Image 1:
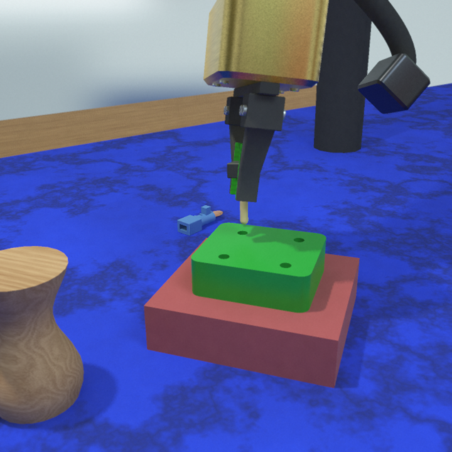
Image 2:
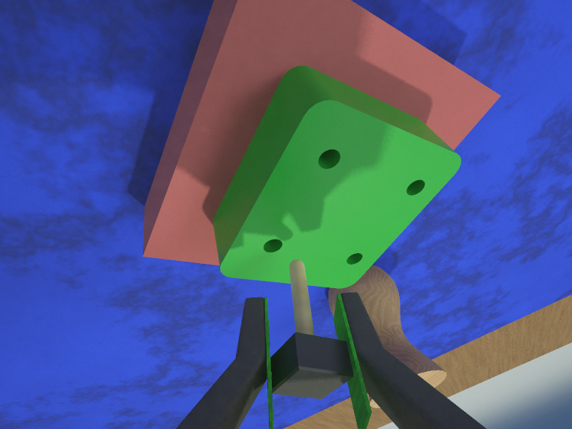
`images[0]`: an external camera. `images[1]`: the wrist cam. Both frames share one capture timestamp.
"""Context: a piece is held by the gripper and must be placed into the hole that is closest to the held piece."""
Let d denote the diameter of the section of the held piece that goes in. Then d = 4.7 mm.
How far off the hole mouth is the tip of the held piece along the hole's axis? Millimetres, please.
8 mm
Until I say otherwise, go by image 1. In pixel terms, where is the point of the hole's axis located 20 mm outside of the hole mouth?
(242, 201)
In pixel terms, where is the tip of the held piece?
(244, 224)
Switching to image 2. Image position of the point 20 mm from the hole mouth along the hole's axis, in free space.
(289, 298)
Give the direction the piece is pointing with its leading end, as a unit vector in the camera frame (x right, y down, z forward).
[-0.08, -0.69, 0.72]
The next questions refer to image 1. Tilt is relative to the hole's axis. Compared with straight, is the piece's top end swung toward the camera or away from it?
The top end is swung away from the camera.
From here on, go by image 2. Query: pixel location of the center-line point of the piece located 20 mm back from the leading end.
(303, 319)
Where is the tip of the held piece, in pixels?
(296, 261)
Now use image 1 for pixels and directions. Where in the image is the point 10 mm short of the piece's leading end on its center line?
(243, 207)
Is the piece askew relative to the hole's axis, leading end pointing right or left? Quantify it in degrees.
1° right
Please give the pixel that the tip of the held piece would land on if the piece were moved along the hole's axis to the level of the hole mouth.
(244, 236)
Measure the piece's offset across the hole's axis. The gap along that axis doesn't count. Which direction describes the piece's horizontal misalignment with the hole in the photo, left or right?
Right
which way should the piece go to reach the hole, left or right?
left
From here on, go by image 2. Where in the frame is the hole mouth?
(272, 245)
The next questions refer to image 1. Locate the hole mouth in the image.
(242, 232)
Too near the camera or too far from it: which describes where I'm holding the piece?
Too near the camera.
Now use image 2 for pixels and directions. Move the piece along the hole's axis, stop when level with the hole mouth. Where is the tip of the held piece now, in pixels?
(289, 242)
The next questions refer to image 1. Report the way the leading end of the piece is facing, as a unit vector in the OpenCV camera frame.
[0.03, 0.98, 0.21]
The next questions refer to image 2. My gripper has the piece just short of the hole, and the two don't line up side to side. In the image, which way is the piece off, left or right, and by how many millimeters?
Right, 5 mm
